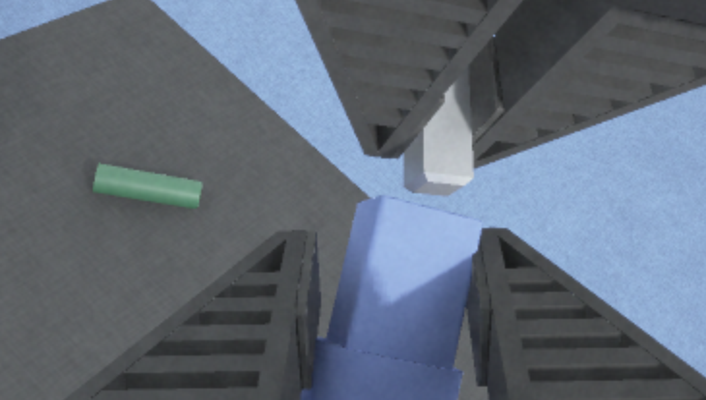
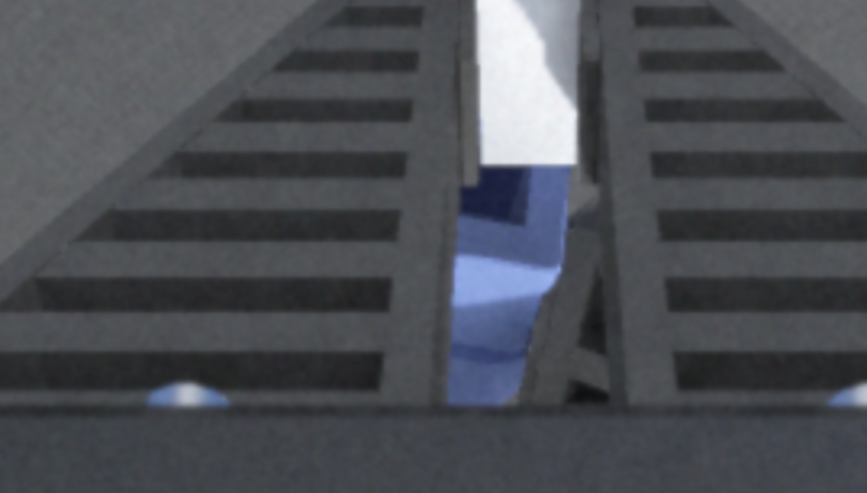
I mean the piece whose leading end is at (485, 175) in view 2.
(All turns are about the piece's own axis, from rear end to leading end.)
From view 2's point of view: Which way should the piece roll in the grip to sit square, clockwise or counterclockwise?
clockwise
